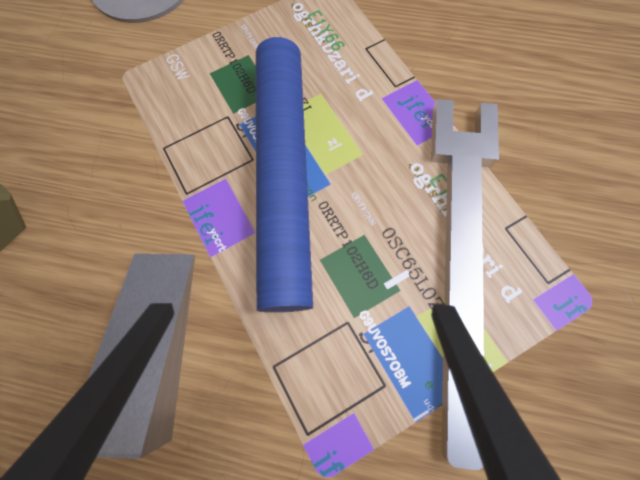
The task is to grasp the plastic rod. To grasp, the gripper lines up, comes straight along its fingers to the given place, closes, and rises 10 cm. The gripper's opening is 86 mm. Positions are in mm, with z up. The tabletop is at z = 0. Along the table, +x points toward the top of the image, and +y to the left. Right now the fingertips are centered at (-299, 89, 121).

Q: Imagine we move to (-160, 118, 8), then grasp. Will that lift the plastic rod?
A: Yes
